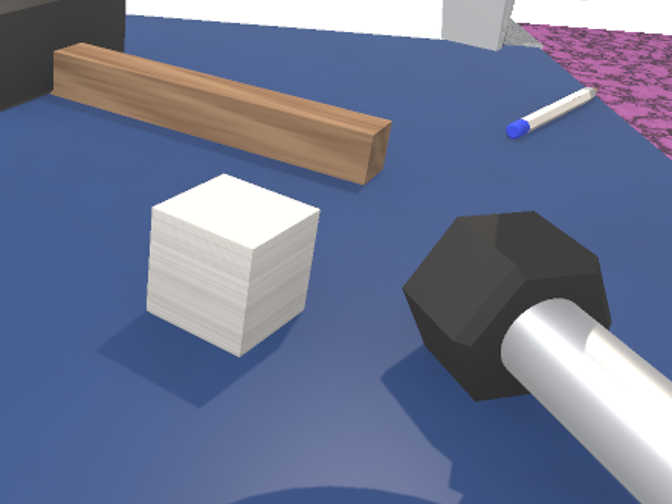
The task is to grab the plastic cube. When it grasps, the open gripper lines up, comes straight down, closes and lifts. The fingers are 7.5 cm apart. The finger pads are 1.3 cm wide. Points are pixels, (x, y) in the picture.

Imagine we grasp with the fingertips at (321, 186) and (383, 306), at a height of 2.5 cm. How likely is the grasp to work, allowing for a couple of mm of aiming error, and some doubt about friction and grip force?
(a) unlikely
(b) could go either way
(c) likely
a
